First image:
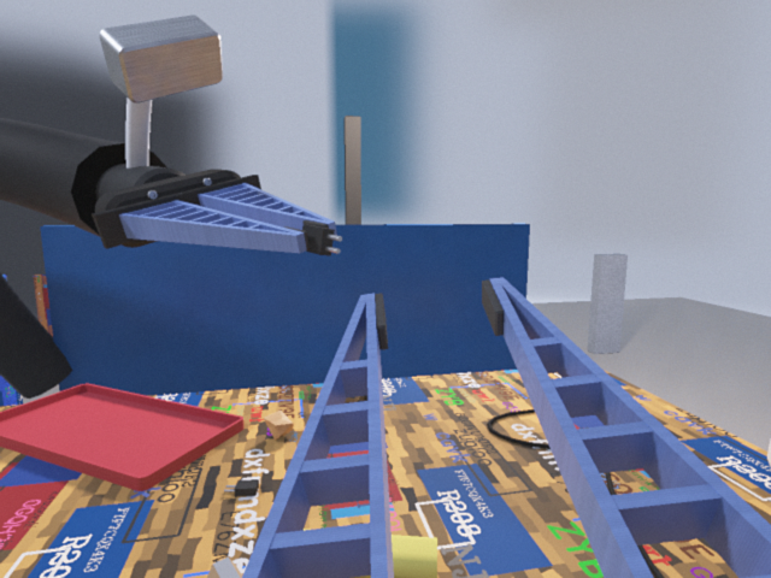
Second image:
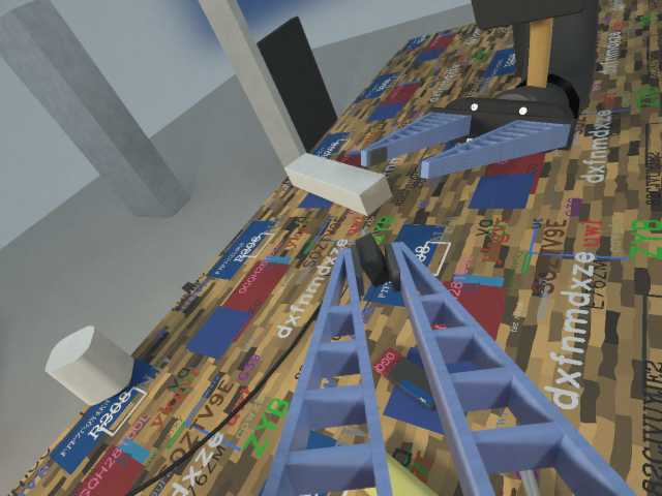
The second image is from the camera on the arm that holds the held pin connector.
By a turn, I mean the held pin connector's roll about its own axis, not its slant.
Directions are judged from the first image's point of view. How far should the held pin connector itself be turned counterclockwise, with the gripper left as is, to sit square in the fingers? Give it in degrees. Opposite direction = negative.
22
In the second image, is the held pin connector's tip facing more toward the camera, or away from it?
away
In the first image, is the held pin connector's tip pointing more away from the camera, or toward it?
toward
